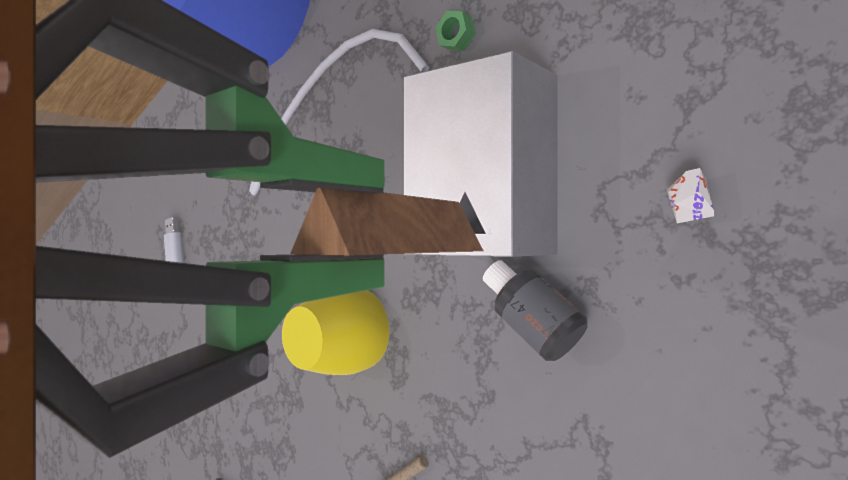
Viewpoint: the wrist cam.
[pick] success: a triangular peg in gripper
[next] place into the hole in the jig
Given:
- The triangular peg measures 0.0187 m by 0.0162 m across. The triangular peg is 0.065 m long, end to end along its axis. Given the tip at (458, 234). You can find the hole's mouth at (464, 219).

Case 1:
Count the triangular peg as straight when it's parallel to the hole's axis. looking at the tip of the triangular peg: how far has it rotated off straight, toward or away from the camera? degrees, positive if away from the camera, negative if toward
+5.1°
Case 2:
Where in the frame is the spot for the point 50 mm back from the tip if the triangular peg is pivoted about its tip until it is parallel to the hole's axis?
(347, 232)
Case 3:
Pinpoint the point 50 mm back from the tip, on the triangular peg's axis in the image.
(360, 232)
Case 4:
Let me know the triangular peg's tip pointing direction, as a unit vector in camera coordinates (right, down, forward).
[0.55, 0.00, 0.84]
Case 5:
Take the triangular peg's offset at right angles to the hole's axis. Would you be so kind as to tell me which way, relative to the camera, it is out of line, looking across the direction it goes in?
Toward the camera
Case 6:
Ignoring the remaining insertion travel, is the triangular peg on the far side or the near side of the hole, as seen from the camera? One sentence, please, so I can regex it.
It is on the near side.
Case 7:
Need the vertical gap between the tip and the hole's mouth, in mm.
32.5 mm
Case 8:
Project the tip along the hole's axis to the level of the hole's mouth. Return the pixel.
(508, 235)
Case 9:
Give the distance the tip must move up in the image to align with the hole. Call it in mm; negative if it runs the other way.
+5.4
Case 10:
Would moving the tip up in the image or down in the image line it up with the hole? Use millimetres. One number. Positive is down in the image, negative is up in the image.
-5.4
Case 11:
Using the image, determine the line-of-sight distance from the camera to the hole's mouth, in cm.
22.1 cm
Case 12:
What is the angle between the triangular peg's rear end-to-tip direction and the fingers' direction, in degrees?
7.5 degrees
